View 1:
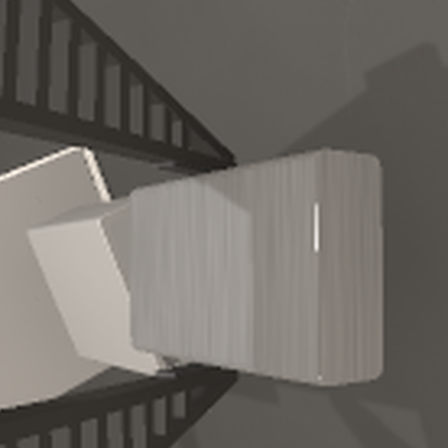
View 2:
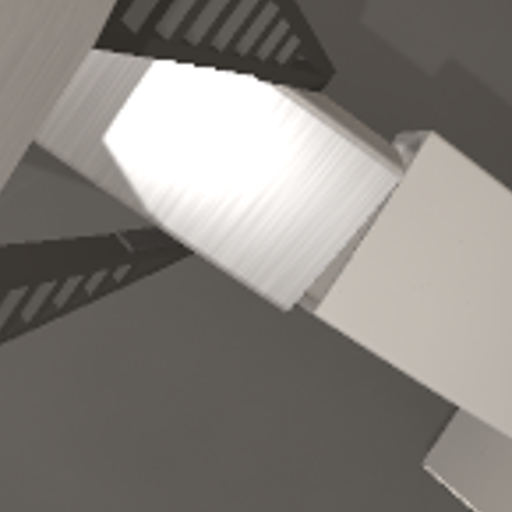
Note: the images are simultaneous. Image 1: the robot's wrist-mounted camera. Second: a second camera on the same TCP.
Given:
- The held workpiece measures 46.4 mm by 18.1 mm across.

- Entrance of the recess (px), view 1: (163, 284)
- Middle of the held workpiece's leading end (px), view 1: (157, 269)
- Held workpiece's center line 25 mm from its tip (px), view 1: (202, 269)
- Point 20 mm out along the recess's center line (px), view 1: (198, 286)
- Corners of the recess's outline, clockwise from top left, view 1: (107, 223), (159, 199), (214, 341), (167, 369)
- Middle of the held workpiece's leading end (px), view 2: (341, 231)
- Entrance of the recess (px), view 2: (359, 217)
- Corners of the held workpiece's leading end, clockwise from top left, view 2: (397, 146), (407, 172), (284, 315), (285, 281)
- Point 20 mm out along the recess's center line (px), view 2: (294, 171)
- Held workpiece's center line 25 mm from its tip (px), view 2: (258, 173)
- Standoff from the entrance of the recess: 2.2 mm
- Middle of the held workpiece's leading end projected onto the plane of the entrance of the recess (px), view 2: (348, 235)
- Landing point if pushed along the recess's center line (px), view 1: (154, 269)
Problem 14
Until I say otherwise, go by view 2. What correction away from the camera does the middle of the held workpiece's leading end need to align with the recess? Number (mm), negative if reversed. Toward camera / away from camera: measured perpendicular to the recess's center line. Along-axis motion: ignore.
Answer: 1.5
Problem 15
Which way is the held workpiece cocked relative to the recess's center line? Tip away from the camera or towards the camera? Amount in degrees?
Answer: 0°
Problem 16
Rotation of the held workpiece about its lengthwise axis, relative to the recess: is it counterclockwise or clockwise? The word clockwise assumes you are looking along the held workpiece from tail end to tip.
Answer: Clockwise
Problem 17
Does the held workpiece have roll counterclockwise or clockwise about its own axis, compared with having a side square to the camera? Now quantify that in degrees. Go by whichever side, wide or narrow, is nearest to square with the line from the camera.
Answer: 18° clockwise
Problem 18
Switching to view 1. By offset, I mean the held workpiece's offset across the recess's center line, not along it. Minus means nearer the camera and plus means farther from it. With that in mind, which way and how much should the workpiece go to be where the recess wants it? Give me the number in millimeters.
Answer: +3.1 mm
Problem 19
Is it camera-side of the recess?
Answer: Yes.
